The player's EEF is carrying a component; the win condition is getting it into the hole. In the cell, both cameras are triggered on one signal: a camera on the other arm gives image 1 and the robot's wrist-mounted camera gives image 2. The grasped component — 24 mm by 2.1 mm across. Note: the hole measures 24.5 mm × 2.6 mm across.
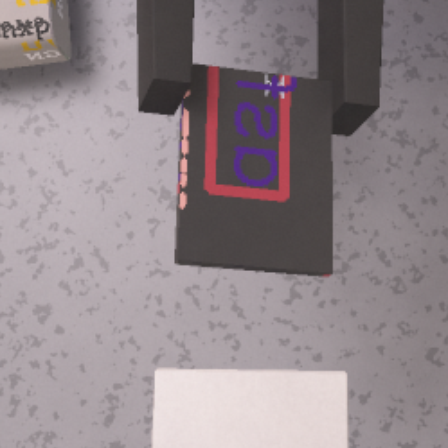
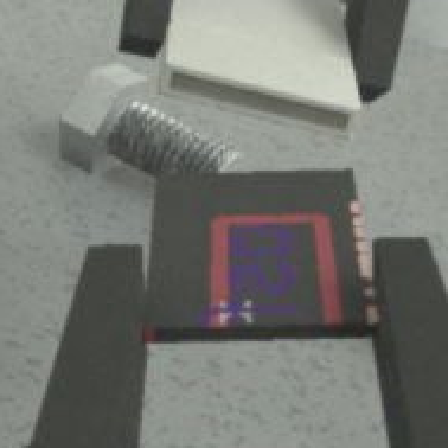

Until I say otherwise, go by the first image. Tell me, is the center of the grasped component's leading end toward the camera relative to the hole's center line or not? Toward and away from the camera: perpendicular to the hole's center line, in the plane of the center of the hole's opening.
no

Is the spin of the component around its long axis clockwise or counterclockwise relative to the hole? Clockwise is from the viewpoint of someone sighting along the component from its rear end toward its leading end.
counterclockwise

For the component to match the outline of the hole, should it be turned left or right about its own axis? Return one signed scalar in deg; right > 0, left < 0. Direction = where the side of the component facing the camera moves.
-16
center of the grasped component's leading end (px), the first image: (254, 269)
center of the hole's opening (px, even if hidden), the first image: (251, 372)
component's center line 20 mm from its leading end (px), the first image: (256, 144)
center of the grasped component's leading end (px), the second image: (254, 178)
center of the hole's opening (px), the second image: (259, 101)
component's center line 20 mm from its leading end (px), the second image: (257, 267)
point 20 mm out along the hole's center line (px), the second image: (263, 175)
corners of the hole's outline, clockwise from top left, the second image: (172, 71), (350, 114), (345, 131), (167, 88)
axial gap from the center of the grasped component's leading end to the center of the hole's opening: 16 mm
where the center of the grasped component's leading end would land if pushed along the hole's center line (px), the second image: (252, 120)
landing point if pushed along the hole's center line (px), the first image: (252, 375)
